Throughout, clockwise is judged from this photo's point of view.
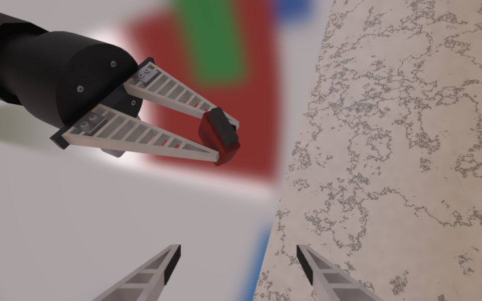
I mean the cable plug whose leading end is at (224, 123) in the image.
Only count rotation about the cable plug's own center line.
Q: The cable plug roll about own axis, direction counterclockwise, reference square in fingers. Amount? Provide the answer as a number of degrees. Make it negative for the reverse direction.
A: -31
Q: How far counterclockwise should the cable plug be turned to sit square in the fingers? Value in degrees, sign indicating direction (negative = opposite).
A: 31
